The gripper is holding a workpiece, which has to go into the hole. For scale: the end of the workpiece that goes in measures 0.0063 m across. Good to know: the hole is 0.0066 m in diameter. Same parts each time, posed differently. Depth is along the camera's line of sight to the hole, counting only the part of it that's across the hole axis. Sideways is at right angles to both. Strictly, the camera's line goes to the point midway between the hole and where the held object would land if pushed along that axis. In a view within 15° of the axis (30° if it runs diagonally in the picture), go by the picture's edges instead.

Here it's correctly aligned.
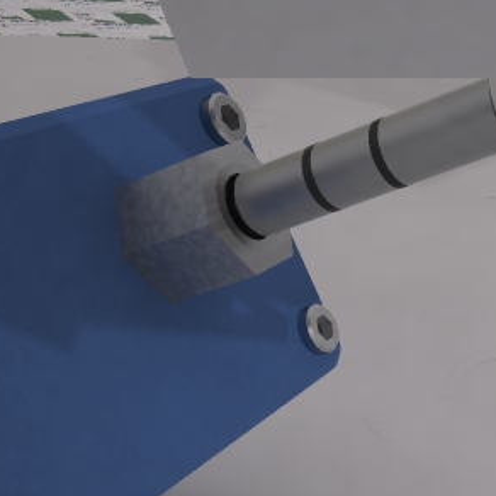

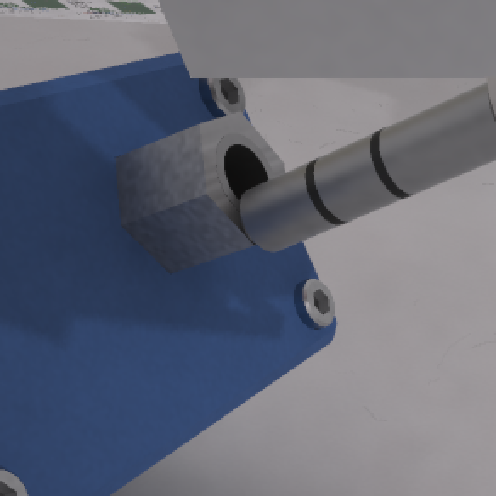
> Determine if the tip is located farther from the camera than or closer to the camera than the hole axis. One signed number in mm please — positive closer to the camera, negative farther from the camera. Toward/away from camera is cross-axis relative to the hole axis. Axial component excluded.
+2.0
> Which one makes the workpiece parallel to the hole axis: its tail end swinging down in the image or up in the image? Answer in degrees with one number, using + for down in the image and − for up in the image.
+3
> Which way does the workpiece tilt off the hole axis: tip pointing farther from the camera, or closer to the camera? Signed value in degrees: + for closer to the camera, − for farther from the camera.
0

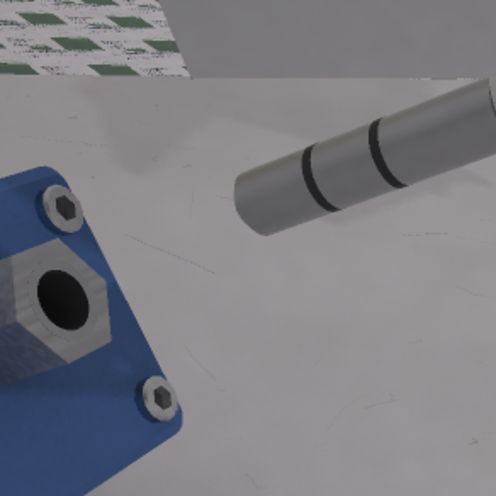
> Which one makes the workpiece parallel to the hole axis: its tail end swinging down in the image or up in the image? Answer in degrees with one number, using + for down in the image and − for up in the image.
0
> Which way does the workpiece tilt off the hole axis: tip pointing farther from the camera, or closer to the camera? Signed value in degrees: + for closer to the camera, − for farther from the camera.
0

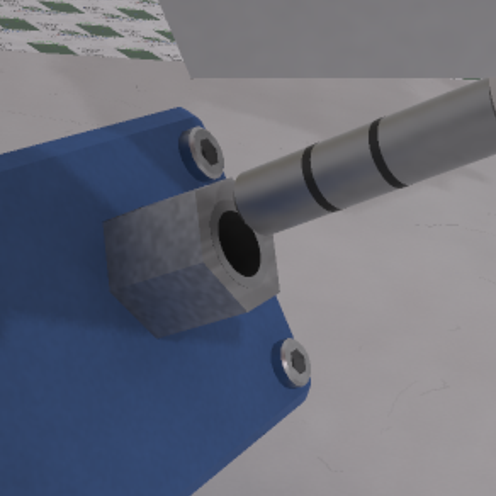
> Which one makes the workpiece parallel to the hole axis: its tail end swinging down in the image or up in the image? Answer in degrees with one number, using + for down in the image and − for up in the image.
+2
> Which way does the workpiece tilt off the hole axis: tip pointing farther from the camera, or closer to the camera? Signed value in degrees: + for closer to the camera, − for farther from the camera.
-5

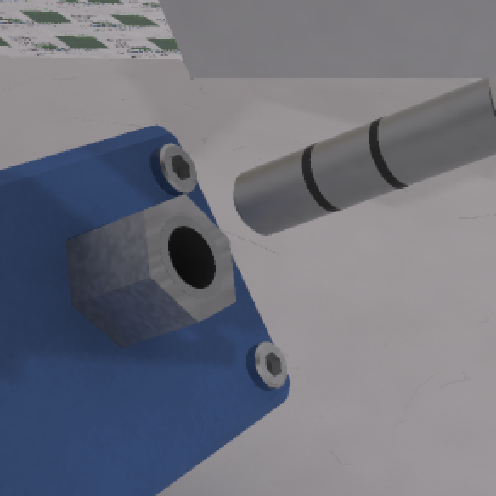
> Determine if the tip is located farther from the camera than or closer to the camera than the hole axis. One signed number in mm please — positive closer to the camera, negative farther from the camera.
+2.3
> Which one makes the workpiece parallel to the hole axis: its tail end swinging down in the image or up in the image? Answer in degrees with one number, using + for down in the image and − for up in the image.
0
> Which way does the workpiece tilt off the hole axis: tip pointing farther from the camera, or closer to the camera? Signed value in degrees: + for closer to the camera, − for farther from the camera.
0

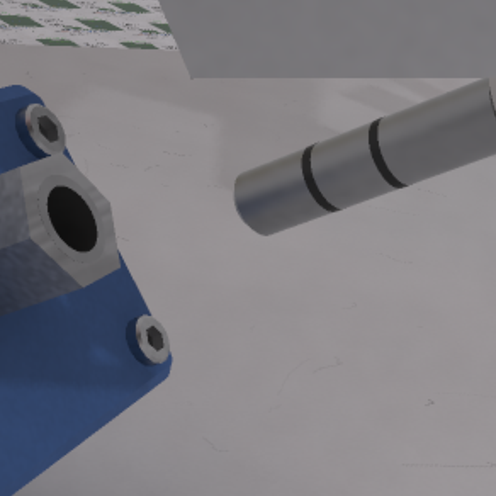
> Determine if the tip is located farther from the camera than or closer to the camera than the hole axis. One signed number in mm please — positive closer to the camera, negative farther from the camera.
-3.8
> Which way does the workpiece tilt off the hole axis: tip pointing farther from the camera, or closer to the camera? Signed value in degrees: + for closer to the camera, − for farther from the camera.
-7

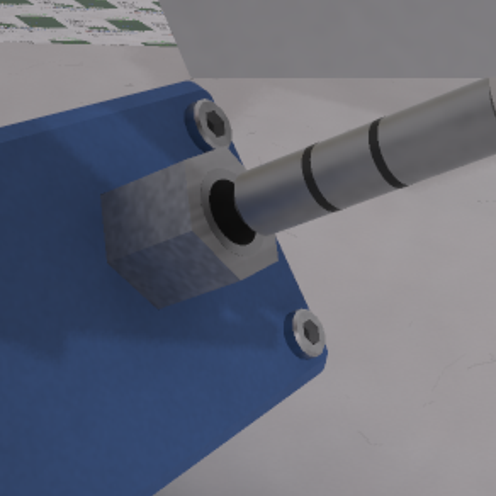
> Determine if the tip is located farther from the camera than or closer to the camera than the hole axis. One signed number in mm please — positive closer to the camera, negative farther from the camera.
0.0
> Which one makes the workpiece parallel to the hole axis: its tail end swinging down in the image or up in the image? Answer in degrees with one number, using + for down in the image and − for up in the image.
0
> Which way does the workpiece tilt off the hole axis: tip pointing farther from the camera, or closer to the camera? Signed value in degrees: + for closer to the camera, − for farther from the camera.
0

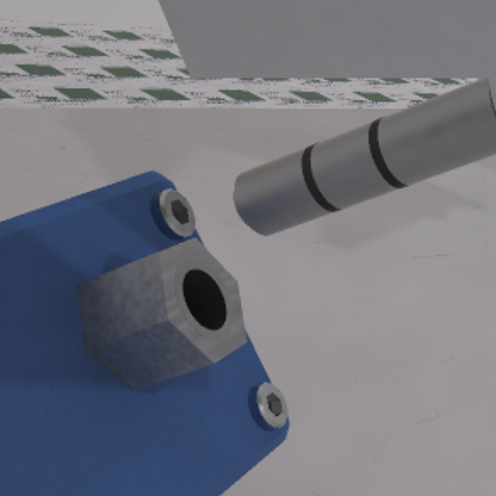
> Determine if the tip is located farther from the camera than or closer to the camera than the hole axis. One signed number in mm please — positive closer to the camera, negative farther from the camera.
+2.7
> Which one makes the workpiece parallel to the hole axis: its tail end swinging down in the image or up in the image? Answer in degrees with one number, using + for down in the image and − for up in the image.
-1
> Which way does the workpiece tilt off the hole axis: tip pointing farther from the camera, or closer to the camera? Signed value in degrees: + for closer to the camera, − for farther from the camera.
-4
